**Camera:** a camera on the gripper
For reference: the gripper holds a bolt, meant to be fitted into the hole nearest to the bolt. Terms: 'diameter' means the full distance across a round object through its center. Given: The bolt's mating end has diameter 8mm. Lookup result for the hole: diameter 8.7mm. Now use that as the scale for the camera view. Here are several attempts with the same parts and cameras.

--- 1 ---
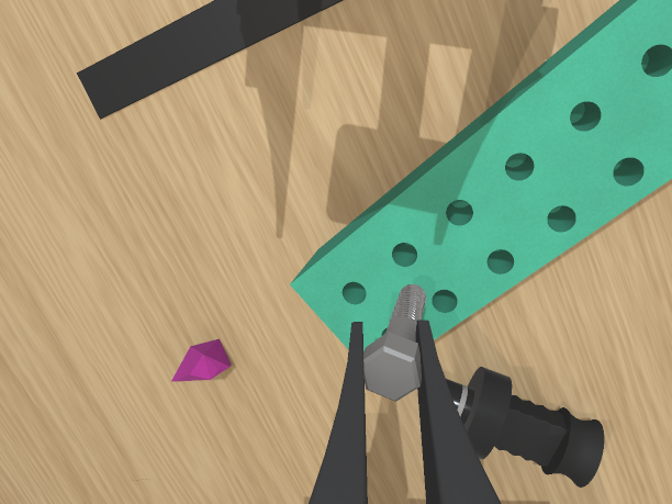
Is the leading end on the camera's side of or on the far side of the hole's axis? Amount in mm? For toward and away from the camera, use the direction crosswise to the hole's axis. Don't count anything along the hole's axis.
Far side, 1 mm
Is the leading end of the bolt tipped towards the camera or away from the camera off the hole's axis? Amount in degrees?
Towards, 3°
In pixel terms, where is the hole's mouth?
[404, 254]
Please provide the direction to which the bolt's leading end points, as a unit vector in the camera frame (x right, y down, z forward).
[0.22, -0.35, 0.91]
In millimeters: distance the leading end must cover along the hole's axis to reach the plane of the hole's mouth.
29 mm

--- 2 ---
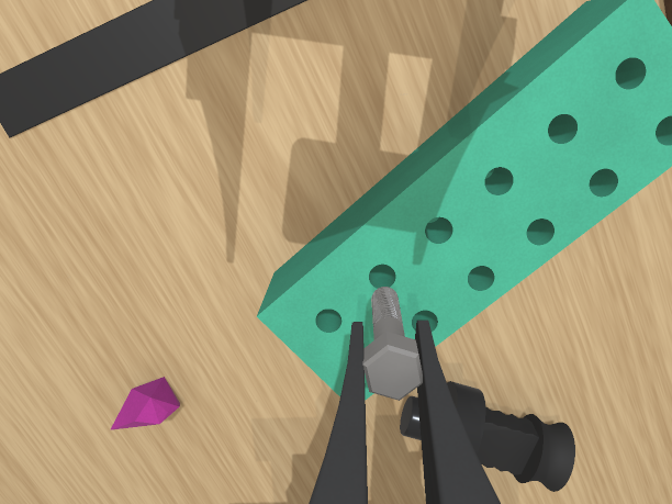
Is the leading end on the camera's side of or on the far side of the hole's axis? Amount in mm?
0 mm
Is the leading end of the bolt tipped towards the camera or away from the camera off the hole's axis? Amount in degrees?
0°
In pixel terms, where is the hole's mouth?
[382, 276]
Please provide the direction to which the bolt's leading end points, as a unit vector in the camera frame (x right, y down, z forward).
[0.00, -0.32, 0.95]
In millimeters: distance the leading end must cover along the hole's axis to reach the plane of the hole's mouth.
17 mm

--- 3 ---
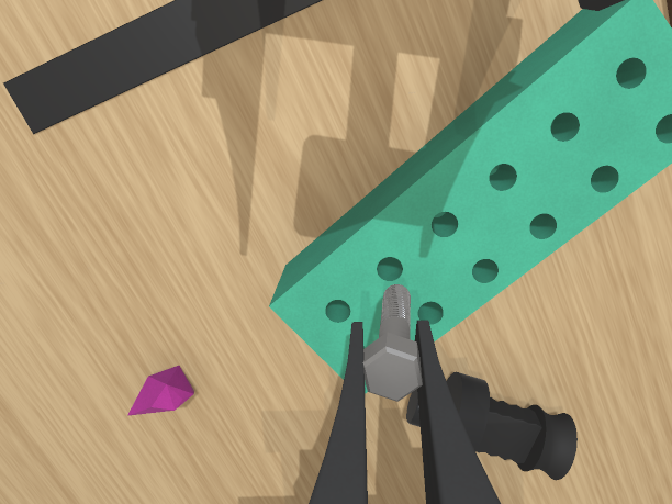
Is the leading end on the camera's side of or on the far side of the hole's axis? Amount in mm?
Camera's side, 1 mm
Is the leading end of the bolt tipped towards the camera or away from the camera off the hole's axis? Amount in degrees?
Towards, 1°
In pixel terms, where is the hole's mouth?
[389, 269]
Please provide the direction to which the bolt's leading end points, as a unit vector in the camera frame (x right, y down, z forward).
[0.10, -0.35, 0.93]
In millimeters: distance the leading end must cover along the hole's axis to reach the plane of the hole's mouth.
25 mm

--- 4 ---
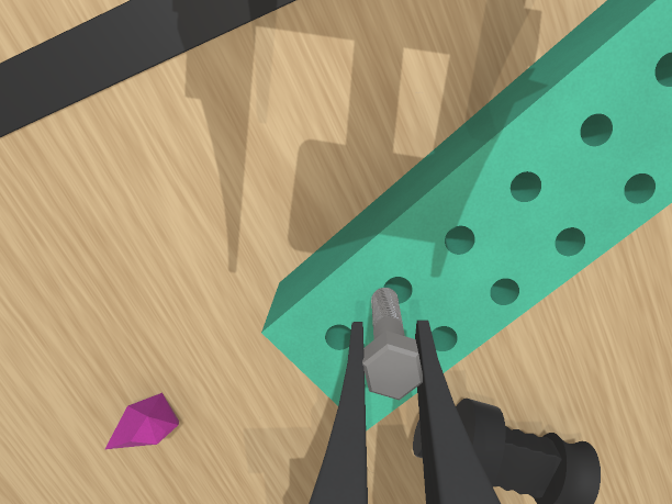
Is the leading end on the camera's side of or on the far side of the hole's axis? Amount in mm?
Far side, 1 mm
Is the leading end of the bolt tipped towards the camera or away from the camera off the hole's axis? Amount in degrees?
Away, 1°
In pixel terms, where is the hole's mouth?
[397, 290]
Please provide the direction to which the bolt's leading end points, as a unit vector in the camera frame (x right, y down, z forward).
[0.00, -0.31, 0.95]
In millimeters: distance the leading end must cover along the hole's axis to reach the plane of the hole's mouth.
3 mm

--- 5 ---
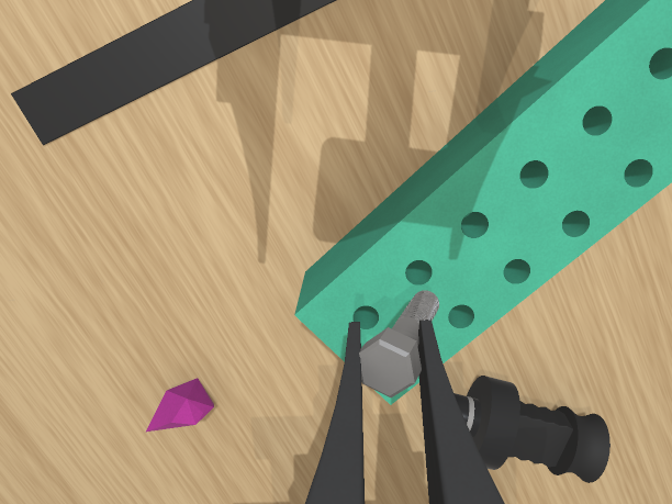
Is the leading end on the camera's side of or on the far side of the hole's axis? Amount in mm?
Far side, 1 mm
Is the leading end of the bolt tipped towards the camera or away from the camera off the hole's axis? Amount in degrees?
Away, 8°
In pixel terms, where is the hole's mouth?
[418, 272]
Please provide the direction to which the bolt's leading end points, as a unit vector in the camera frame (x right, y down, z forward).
[0.33, -0.27, 0.90]
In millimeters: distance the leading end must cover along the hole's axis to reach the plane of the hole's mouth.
21 mm

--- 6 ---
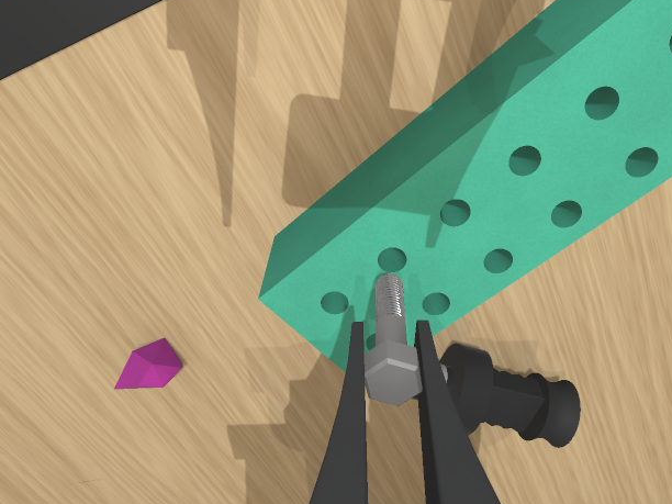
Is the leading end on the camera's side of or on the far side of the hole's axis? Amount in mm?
Far side, 3 mm
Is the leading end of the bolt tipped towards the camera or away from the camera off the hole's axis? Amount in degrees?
Away, 2°
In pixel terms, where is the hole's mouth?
[392, 260]
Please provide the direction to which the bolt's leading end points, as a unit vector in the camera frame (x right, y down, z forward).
[0.04, -0.48, 0.88]
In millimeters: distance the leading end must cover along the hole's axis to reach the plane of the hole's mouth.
8 mm

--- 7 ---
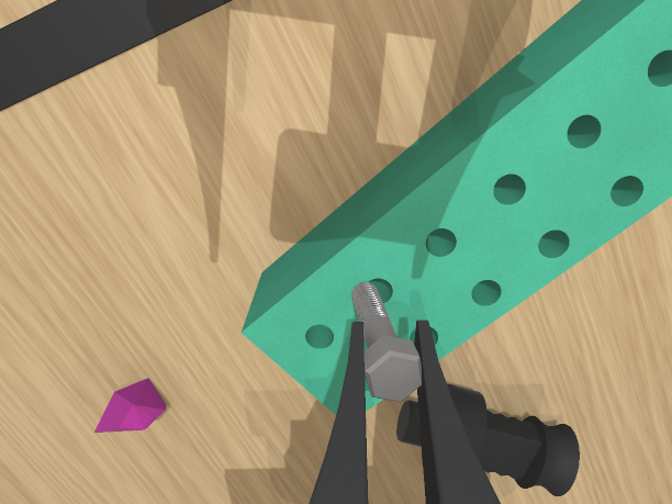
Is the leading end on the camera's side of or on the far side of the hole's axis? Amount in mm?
0 mm
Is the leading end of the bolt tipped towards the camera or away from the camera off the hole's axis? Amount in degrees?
Away, 1°
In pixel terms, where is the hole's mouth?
[378, 291]
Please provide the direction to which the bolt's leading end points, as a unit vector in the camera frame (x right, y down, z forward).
[-0.15, -0.38, 0.91]
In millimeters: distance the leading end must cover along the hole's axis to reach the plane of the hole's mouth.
1 mm
